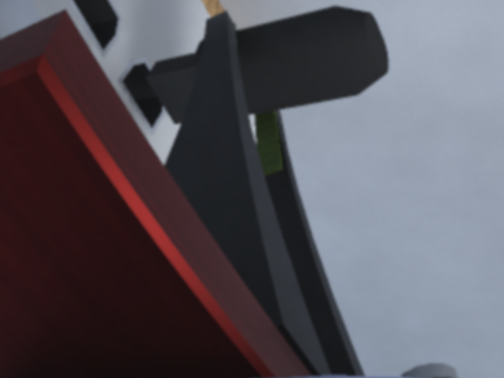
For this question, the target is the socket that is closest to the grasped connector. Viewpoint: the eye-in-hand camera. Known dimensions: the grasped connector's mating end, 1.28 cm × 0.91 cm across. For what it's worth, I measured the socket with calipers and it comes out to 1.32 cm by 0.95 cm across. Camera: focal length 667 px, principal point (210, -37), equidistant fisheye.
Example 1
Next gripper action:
It's lined up and straight, so guide it straight in.
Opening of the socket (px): (146, 91)
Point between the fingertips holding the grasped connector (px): (244, 65)
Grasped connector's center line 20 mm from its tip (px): (249, 71)
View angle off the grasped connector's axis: 55 deg
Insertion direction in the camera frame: [-0.84, 0.26, 0.48]
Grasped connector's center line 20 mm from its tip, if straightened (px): (249, 71)
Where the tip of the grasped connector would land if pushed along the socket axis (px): (145, 92)
